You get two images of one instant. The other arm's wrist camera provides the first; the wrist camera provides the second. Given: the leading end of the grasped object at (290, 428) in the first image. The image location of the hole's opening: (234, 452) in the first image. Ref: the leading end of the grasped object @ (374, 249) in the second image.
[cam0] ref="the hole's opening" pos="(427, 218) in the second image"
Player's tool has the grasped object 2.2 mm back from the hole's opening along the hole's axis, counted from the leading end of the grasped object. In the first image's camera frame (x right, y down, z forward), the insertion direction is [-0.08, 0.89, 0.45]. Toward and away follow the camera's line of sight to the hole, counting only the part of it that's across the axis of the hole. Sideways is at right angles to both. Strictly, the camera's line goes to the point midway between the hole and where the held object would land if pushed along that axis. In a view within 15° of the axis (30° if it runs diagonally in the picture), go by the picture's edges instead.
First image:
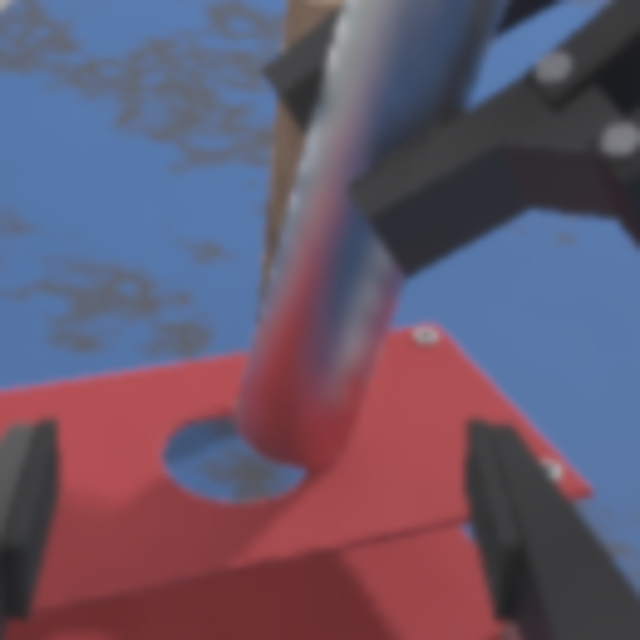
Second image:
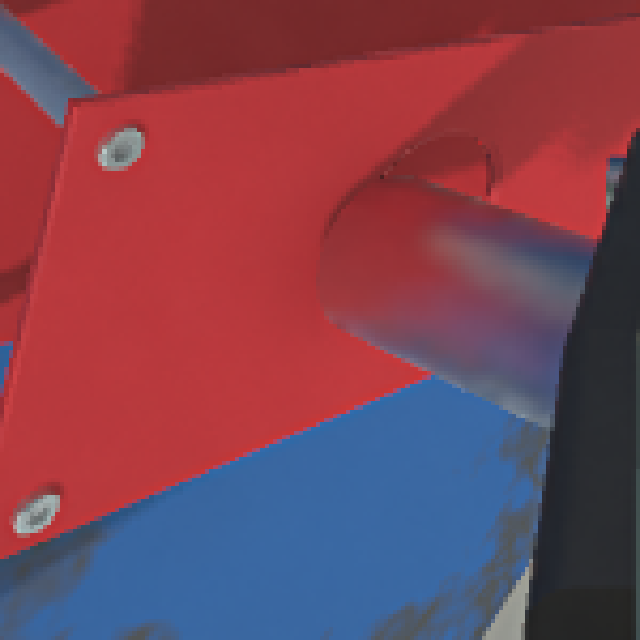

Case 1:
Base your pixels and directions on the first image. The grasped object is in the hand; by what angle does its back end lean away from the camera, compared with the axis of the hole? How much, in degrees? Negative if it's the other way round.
-13
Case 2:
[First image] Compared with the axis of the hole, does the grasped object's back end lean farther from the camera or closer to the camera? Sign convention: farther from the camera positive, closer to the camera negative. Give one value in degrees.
-13
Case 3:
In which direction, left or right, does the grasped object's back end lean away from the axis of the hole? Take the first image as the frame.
right
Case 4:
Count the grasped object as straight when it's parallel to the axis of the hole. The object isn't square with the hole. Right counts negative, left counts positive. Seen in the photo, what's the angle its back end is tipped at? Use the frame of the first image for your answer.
-7°
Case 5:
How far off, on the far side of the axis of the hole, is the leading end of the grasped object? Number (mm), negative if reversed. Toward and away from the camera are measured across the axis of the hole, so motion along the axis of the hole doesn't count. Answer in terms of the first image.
5.1
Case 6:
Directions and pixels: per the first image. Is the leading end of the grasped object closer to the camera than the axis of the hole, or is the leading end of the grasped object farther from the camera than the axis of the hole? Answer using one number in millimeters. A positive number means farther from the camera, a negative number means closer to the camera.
5.1
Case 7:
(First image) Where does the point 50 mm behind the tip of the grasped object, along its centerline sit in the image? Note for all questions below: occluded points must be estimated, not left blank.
(359, 207)
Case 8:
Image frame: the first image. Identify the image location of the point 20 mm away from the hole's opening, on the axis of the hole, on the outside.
(243, 350)
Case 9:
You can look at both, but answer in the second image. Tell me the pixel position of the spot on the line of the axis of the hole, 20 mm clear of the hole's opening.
(521, 291)
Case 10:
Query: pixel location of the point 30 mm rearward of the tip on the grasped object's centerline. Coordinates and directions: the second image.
(531, 313)
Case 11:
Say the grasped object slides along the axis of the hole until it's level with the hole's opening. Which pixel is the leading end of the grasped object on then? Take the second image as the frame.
(365, 241)
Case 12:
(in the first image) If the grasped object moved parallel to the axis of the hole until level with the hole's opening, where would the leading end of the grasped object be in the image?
(289, 439)
